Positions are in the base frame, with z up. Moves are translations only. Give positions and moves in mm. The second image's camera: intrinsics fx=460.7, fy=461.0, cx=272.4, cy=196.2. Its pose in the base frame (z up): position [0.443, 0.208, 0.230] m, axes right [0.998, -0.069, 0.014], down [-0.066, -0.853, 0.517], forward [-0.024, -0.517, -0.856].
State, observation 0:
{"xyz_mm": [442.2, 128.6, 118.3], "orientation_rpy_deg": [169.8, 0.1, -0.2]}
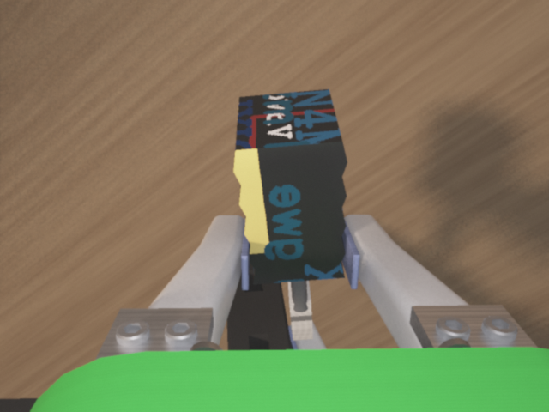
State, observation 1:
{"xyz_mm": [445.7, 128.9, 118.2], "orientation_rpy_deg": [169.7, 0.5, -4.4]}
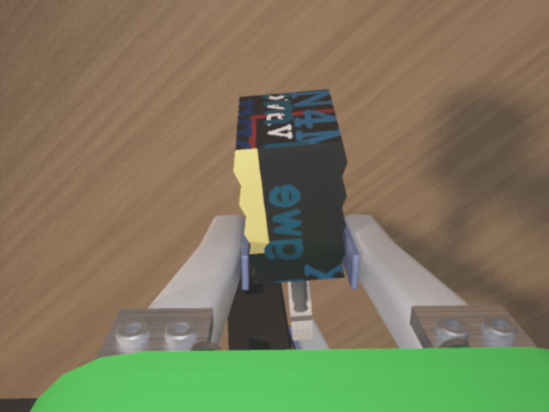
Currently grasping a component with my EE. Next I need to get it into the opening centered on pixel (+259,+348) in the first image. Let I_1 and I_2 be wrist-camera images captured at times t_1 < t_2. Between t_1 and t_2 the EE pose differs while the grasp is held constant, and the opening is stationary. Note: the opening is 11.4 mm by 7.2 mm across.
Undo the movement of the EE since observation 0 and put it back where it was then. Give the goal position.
[442.2, 128.6, 118.3]
